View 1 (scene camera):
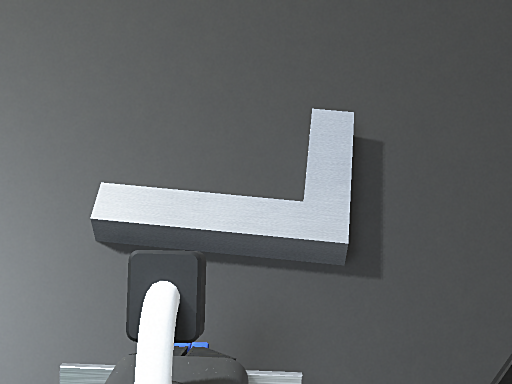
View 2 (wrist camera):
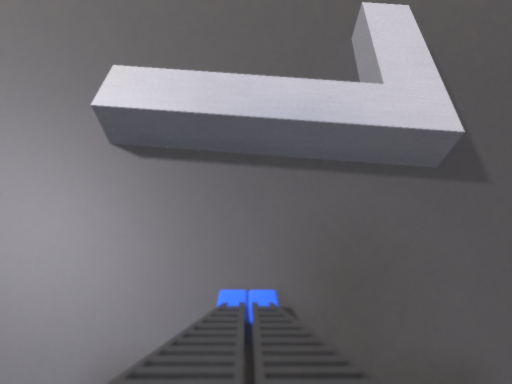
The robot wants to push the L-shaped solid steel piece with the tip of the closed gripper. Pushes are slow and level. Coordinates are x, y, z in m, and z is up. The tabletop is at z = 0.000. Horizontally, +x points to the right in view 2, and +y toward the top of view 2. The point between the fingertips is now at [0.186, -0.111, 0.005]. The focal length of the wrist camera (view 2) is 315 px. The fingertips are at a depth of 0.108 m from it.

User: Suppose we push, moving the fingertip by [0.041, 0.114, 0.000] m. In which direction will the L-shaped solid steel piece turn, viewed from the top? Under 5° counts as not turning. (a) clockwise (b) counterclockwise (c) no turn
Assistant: c
